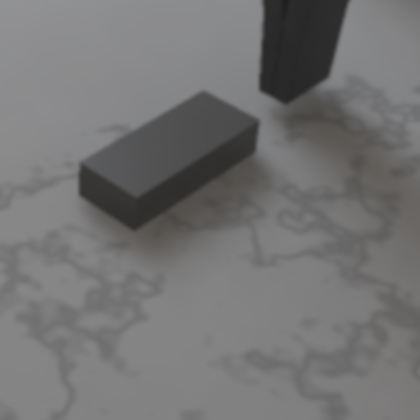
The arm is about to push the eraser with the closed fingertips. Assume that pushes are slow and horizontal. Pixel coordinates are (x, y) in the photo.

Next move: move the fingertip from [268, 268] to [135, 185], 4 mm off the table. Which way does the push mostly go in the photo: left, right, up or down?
left

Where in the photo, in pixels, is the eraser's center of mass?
[170, 156]

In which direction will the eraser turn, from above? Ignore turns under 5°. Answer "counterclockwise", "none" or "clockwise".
clockwise
